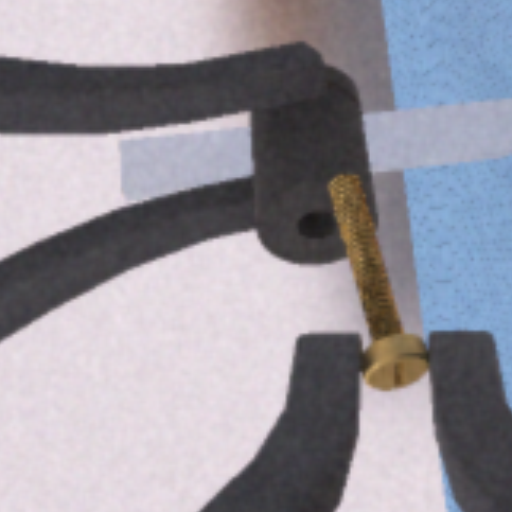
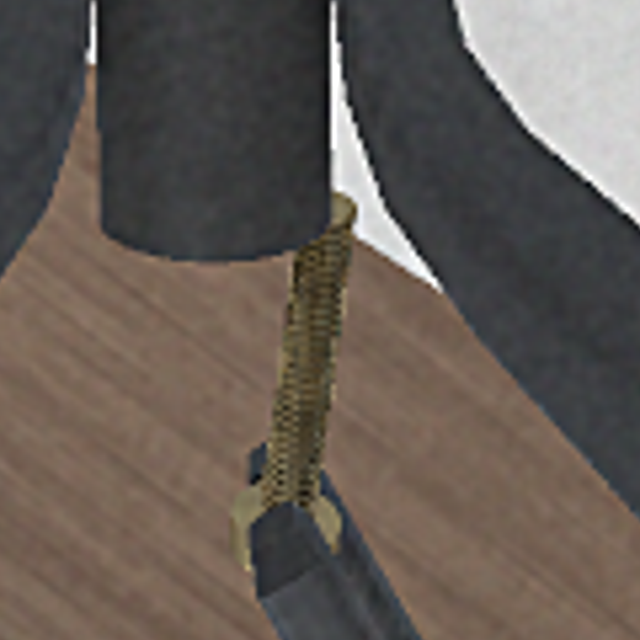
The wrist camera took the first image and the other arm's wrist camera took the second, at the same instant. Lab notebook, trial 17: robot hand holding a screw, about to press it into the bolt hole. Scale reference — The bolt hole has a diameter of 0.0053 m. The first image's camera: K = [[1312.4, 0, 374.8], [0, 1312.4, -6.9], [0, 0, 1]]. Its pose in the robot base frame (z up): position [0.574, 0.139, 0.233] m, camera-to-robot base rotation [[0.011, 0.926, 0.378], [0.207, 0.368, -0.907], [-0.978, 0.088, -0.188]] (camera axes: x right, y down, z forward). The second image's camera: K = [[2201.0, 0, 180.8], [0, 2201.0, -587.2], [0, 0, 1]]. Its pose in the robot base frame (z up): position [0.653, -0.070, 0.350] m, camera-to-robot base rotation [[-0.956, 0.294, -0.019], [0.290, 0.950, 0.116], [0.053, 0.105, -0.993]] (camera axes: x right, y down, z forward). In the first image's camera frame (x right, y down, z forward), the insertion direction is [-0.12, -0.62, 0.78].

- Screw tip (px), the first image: (343, 182)
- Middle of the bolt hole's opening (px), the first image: (317, 225)
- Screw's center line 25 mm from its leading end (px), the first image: (395, 364)
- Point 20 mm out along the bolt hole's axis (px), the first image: (331, 357)
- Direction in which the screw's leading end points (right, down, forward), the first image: [-0.24, -0.70, 0.67]
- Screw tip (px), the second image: (330, 202)
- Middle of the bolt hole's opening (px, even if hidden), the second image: (215, 215)
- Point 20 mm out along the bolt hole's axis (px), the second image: (218, 515)
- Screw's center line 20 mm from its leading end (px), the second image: (292, 470)
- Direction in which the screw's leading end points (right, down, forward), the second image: [0.12, -0.98, -0.15]
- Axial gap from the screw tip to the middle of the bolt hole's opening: 0 mm
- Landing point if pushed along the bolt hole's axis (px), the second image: (329, 195)
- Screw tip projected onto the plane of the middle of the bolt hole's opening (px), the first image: (343, 180)
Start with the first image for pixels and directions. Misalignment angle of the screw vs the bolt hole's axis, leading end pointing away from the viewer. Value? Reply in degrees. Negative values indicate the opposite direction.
-8
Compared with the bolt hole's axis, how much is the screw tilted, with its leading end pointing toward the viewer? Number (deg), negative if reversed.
8
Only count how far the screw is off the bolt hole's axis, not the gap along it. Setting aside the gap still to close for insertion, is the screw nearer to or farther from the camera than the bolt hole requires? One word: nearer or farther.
nearer
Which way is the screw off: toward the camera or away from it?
Toward the camera, 8 mm.
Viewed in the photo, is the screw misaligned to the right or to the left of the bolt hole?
Right
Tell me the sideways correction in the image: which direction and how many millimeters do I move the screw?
Left, 4 mm
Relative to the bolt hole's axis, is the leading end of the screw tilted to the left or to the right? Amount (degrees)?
Left, 7°
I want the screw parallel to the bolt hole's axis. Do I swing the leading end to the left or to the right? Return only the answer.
Right
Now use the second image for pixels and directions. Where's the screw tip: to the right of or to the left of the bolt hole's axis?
Right
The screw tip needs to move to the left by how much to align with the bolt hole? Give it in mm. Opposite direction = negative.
8
